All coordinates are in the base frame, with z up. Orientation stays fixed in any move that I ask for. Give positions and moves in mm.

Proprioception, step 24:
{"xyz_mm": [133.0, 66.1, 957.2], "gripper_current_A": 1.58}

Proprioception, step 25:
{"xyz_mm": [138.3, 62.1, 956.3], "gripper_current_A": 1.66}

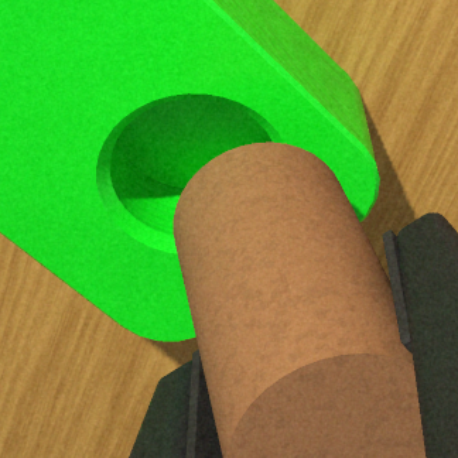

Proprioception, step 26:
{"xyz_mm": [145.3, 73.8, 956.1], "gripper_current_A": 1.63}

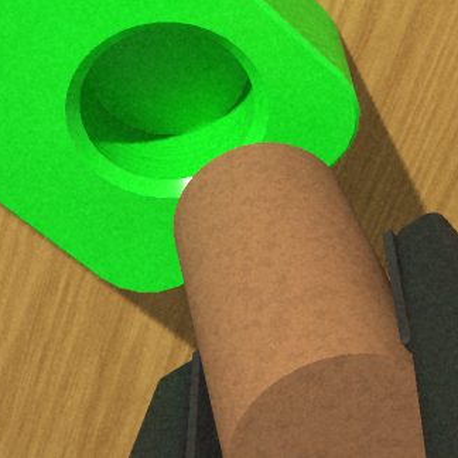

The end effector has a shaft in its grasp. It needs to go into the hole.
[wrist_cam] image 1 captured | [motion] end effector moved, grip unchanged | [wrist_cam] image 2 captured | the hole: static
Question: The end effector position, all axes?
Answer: [145.3, 73.8, 956.1]
